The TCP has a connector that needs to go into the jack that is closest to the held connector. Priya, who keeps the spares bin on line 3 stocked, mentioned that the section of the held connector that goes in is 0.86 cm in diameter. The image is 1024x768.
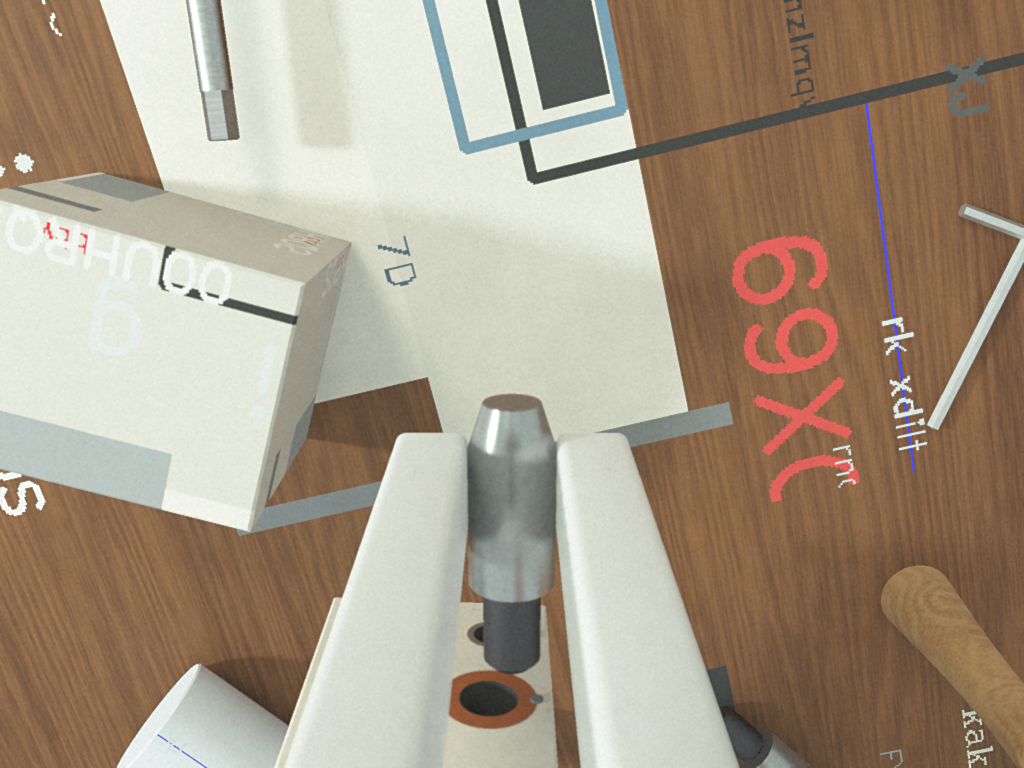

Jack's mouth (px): [488, 698]
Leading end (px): [511, 662]
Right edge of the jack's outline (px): [518, 699]
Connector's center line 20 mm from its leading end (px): [511, 543]
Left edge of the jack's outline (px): [459, 696]
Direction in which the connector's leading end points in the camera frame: [0.00, 0.96, 0.29]
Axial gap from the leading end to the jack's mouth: 6 mm
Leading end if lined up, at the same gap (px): [490, 662]

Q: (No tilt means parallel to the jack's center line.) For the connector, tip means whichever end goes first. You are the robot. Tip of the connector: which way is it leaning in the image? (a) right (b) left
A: a

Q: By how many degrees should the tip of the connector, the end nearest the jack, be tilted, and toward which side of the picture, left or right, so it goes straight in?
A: 3° to the left

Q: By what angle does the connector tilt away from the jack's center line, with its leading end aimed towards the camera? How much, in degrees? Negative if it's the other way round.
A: 0
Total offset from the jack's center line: 3 mm
